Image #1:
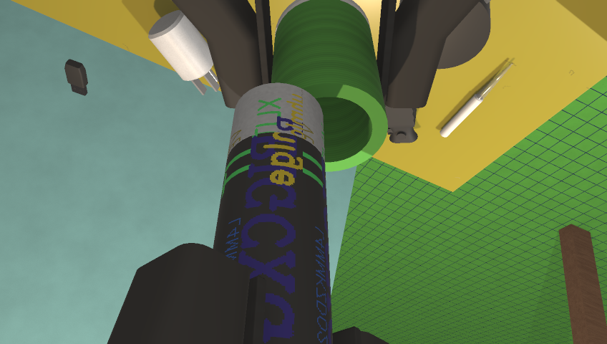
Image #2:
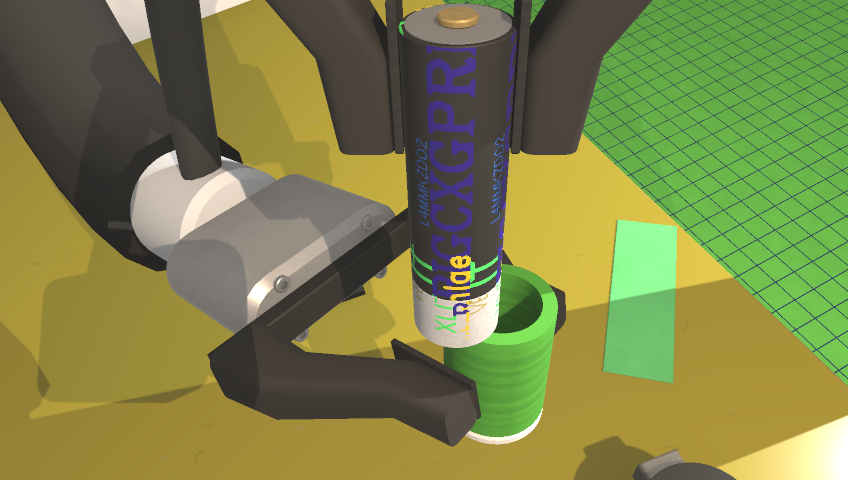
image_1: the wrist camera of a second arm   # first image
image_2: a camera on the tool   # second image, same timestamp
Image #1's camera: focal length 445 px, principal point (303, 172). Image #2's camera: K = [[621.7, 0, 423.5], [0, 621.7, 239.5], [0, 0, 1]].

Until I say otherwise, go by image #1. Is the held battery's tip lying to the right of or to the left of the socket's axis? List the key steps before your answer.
Tip at (278, 117), socket at (327, 132)
Gap along the axis ≈ 0.1 mm
Pushed straight in, it lands at (278, 117)
Its miss has a component of 48.6 px to the left
Scale that way ≈ 4.75 px/mm
Offset = 48.6 / 4.75 = 10.2 mm
=> left
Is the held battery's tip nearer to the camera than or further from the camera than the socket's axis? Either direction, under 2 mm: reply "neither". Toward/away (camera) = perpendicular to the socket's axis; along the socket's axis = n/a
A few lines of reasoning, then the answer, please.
Image #1: tip at (278, 117), socket at (327, 132)
Image #2: tip at (456, 317), socket at (500, 301)
Let g be the gap along the axis, d the offset away from image #1's camera, and s the offset to the right in image #1
s ≈ -10.2 mm
In image #1 it looks -3.5 mm out along the axis: 0.69 g + 0.72 d + 0.06 s = -3.5
In image #2 it looks -4.1 mm out along the axis: 0.71 g - 0.4 d + 0.58 s = -4.1
Solving: g = 0.2 mm, d = -4.2 mm
=> nearer
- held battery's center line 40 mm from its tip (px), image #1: (268, 298)
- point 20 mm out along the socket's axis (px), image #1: (331, 206)
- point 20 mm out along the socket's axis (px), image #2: (504, 232)
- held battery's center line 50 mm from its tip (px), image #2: (457, 110)
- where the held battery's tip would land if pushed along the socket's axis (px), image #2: (456, 317)
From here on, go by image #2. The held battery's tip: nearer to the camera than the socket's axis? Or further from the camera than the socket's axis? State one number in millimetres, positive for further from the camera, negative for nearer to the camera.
-5.6
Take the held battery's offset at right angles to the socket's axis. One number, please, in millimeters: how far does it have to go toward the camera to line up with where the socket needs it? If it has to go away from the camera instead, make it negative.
-5.6 mm
